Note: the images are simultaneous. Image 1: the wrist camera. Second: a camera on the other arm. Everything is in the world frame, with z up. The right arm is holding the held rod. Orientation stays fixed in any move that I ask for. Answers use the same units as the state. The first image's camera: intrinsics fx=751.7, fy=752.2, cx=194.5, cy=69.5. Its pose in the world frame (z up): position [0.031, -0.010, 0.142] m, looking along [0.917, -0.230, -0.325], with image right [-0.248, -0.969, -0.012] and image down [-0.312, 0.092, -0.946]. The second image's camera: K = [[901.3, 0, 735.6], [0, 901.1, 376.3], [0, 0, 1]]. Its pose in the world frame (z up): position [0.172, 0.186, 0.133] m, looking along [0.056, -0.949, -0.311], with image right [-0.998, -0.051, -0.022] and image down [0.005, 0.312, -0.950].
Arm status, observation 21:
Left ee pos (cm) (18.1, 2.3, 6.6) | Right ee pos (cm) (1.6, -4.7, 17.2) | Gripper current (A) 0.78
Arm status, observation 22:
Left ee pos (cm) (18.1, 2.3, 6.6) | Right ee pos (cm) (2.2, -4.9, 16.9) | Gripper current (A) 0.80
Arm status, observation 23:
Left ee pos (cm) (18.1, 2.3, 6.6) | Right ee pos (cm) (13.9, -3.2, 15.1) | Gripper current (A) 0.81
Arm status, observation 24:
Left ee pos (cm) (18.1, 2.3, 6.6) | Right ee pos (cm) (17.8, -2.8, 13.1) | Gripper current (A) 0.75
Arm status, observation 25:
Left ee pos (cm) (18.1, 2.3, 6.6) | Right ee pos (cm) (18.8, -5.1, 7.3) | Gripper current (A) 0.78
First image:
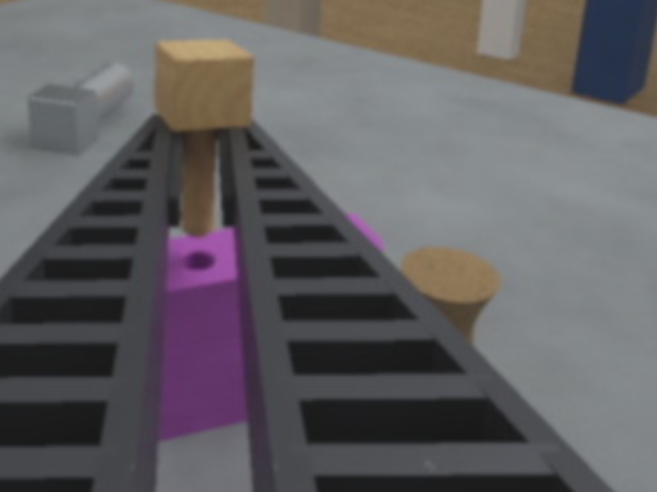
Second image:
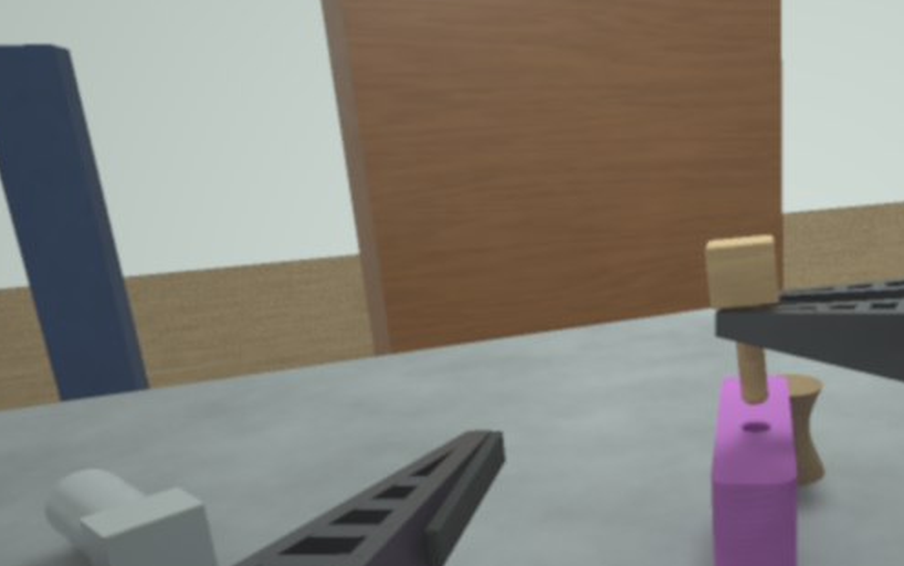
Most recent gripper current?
0.78 A
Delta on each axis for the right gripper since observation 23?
(4.9, -1.9, -7.8)
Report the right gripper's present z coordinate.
7.3 cm
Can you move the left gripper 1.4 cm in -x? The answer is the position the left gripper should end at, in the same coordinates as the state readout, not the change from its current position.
(16.7, 2.3, 6.6)
